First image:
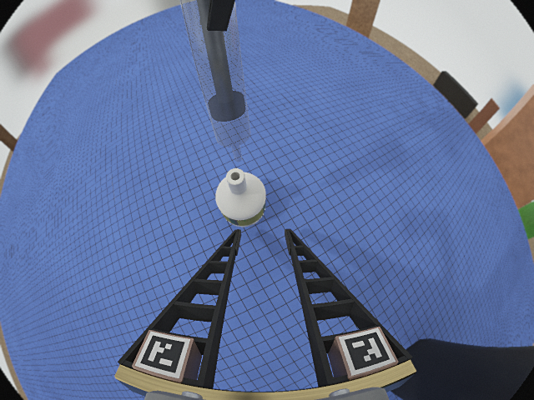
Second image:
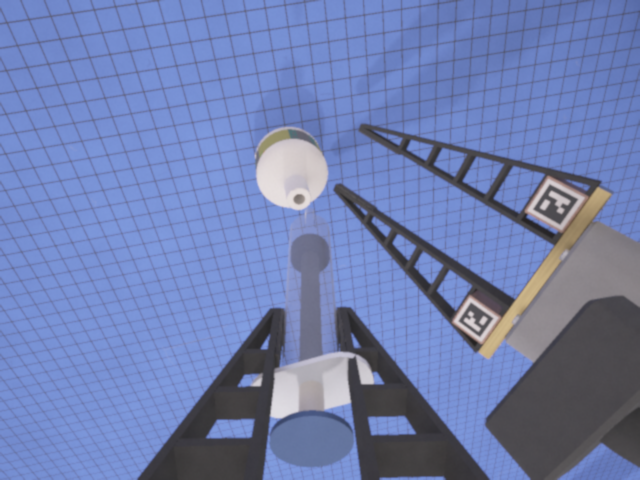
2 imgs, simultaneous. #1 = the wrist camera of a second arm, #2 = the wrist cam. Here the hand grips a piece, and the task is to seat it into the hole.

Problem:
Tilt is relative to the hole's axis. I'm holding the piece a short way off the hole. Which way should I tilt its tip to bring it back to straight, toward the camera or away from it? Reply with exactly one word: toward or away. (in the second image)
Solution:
toward

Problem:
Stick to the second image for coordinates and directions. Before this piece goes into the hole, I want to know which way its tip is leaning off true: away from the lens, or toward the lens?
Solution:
Away from the lens

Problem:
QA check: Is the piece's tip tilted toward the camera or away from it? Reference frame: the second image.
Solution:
The tip is tilted 2.1° away from the camera.

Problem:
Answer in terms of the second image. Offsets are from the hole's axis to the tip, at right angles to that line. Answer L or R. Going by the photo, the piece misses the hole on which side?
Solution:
R

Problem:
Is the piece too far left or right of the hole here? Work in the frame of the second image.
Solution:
right

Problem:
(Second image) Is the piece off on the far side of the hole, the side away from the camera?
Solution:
No

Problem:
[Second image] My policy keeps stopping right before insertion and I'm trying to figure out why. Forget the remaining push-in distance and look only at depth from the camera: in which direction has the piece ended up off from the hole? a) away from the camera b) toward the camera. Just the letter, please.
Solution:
b

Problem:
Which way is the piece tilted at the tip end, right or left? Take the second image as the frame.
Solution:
Right

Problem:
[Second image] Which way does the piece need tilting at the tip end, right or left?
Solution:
Left
